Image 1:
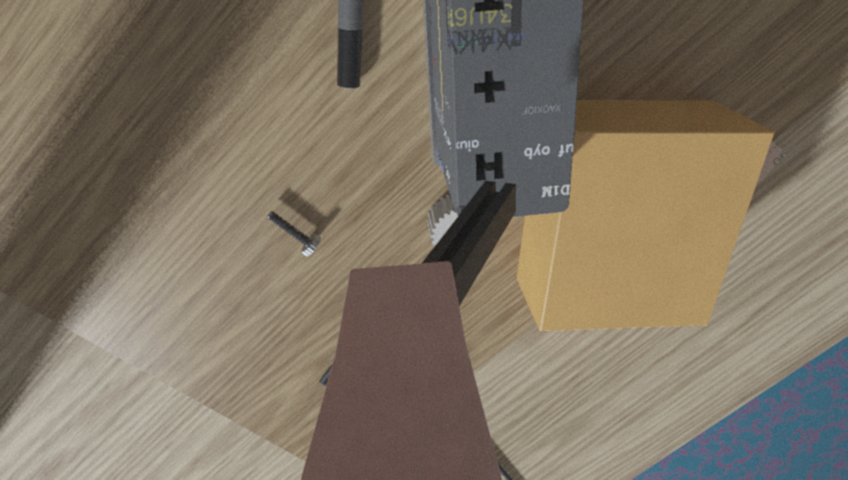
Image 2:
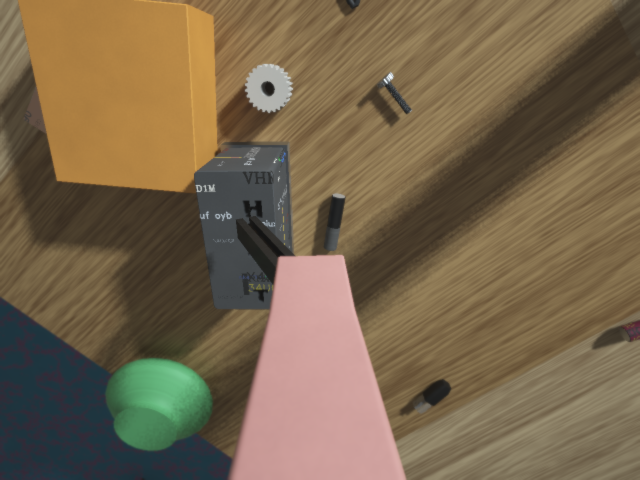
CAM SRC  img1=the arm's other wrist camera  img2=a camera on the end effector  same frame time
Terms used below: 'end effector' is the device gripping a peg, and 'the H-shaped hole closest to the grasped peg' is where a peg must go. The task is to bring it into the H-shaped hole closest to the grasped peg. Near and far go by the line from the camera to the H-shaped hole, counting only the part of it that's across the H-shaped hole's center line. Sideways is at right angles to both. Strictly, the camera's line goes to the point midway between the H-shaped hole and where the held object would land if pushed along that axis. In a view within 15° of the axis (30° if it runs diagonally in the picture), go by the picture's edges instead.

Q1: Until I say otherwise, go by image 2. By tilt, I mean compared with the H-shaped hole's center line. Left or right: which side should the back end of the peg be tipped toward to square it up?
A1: Left

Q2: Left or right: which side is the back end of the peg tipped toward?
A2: Right

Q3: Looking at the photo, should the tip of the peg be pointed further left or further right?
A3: It should be pointed further right.

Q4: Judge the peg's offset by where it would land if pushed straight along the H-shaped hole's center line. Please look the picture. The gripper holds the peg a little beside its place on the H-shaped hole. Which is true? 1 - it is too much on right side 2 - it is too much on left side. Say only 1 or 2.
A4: 1

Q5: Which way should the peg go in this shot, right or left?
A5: It should go left.
